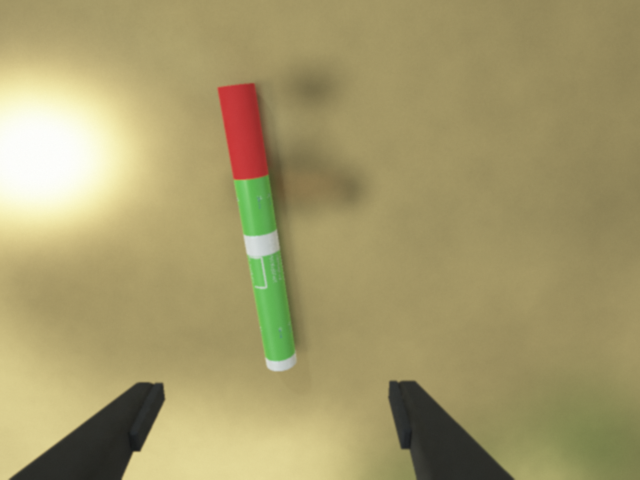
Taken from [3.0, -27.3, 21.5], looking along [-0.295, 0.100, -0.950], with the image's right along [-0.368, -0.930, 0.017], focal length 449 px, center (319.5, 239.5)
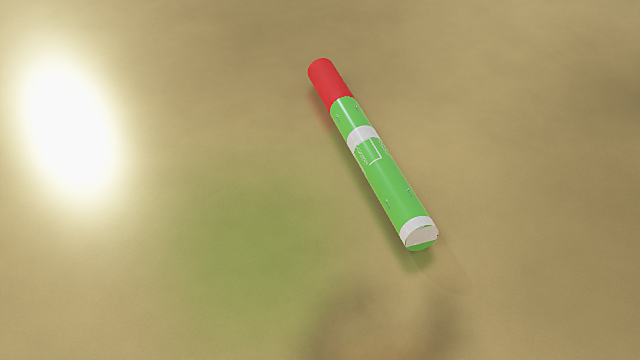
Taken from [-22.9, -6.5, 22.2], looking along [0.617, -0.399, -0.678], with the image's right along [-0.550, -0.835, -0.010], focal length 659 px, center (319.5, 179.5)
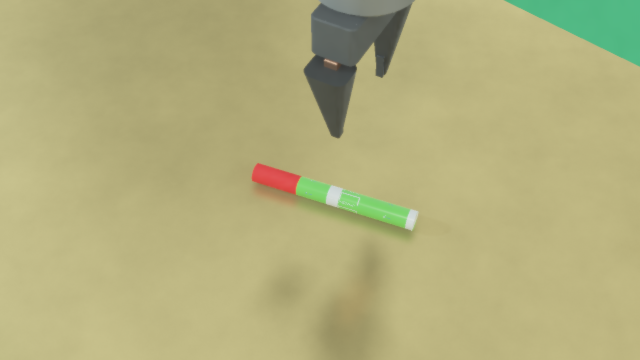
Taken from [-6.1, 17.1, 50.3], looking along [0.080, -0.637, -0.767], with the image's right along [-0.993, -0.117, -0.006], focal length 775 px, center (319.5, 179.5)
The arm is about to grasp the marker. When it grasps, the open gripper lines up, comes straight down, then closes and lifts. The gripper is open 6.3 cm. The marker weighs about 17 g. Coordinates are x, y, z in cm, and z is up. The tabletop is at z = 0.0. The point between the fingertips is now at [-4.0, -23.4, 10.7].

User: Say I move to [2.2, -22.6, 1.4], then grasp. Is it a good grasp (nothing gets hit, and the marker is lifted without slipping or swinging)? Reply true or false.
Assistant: false

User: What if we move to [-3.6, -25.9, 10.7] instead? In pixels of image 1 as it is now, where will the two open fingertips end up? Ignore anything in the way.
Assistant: [240, 348] and [469, 347]

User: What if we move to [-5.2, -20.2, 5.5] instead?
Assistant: [149, 358] and [304, 357]

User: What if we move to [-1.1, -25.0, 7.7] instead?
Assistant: [195, 245] and [390, 244]
